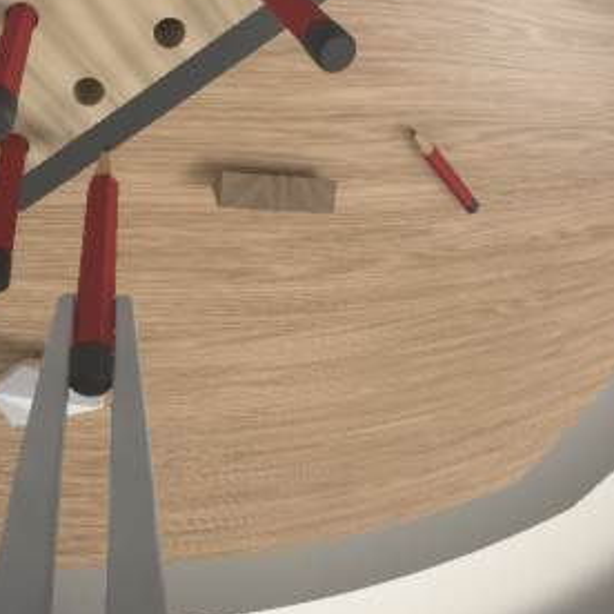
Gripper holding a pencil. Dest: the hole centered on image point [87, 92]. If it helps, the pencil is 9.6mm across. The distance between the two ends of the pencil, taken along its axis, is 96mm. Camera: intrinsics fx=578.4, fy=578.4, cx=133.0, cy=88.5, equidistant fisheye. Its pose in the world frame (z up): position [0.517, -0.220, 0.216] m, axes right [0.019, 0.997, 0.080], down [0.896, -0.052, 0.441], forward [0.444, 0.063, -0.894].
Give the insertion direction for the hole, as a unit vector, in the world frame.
[0.00, 0.00, -1.00]
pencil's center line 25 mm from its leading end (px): (103, 190)
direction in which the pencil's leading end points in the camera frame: [0.00, -0.46, 0.89]
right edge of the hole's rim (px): (103, 91)
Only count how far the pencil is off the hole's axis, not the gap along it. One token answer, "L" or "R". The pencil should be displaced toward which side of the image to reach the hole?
L
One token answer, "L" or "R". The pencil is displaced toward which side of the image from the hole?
R
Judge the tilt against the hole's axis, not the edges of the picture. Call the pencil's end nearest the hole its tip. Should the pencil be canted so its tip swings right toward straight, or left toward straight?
Left
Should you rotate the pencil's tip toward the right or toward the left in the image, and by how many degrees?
Toward the left, 5°
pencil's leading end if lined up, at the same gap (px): (87, 92)
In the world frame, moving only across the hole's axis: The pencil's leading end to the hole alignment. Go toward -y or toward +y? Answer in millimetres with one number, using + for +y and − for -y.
-5
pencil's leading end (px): (106, 145)
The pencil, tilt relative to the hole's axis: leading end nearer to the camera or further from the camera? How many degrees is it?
1° nearer
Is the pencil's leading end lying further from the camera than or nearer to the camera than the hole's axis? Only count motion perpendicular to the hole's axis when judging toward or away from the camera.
further
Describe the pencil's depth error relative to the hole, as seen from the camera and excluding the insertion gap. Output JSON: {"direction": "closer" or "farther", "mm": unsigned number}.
{"direction": "farther", "mm": 21}
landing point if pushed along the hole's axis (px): (106, 145)
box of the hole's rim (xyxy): [72, 78, 103, 106]
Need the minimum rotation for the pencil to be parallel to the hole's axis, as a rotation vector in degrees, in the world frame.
[-5, -1, 0]
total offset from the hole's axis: 21 mm
